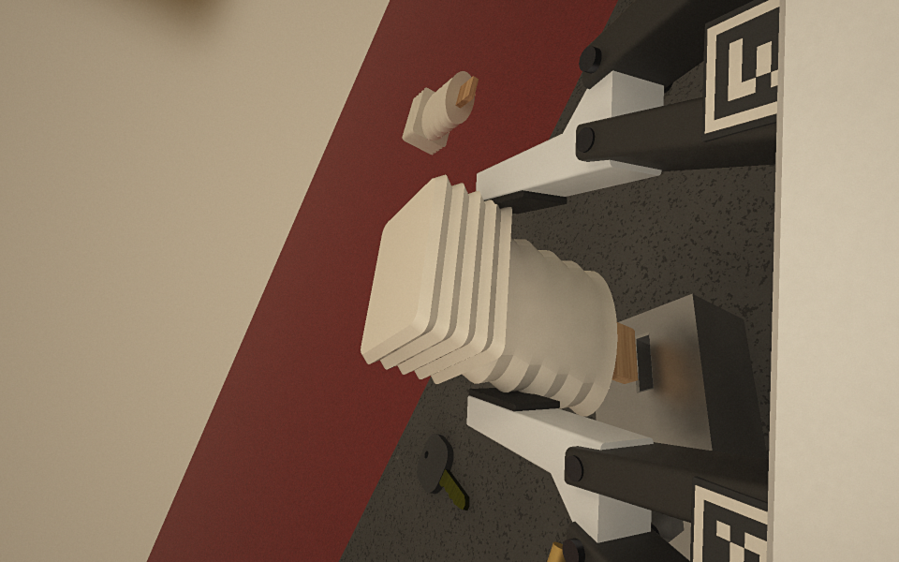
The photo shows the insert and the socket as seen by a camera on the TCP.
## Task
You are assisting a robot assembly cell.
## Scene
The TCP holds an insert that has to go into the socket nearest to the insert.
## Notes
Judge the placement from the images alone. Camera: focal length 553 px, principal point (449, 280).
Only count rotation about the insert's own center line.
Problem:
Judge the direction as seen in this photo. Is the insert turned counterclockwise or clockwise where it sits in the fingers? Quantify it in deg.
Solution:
Counterclockwise, 22 deg
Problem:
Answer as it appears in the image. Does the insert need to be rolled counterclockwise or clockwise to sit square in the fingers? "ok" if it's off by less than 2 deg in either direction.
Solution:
Clockwise
